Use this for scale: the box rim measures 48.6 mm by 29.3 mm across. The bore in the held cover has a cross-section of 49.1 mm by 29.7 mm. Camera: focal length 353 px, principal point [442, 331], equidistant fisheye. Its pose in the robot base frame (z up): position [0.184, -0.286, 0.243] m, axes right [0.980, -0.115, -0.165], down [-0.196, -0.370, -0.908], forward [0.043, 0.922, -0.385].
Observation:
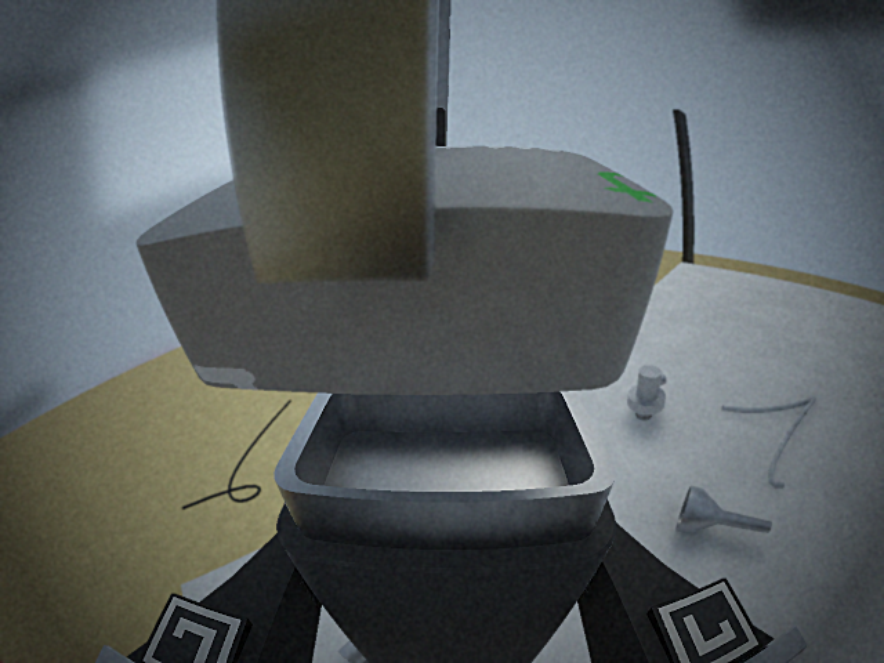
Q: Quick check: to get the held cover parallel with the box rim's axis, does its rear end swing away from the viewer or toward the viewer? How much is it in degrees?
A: 14° away
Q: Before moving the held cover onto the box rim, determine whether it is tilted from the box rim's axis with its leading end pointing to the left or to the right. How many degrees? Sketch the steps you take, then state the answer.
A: Leading end at [404, 304]
10 mm back along its center line: [396, 233]
If it were straight, that would be at [399, 228]
The difference has a component of 1.9 px to the left
At about 8.32 px/mm, that's 1.9 / 8.32 = 0.2 mm
Its rear end leans asin(0.2 / 10) = 1° that way, so its leading end points to the right
So: 1° right
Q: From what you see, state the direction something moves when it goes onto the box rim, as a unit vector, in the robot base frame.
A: [-0.14, 0.02, -0.99]
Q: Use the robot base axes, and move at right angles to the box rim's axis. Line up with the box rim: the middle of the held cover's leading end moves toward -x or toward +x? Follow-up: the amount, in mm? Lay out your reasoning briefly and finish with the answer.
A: Move to the right ≈ 4.7 mm, along [0.99, -0.05, -0.14]
Move away from the viewer ≈ -0.6 mm, along [0.05, 1.00, 0.01]
x: 4.7 × 0.99 + -0.6 × 0.05 = 4.6 mm
So: 4.6 mm +x
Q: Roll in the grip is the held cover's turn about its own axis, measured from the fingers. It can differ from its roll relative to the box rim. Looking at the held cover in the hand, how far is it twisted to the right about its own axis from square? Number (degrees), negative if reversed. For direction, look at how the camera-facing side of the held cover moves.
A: 0
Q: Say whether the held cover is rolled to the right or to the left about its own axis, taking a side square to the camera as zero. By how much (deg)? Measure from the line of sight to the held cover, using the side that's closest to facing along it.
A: 10° left
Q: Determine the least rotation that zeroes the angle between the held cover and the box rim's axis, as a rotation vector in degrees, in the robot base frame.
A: [-14, 2, 2]
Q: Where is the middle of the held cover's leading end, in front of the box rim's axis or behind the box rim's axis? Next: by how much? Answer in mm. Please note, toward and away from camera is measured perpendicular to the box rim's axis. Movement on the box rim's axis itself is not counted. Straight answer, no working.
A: 0.6 mm behind
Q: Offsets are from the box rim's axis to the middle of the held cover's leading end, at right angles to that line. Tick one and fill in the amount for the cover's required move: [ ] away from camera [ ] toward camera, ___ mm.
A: Toward camera, 0.6 mm
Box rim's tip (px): [444, 429]
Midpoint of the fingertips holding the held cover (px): [400, 227]
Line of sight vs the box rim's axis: 51°
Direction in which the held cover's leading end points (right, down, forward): [0.03, 0.80, 0.61]
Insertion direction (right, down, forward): [0.03, 0.92, 0.39]
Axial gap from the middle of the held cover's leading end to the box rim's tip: 20.5 mm
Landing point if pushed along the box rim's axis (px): [414, 429]
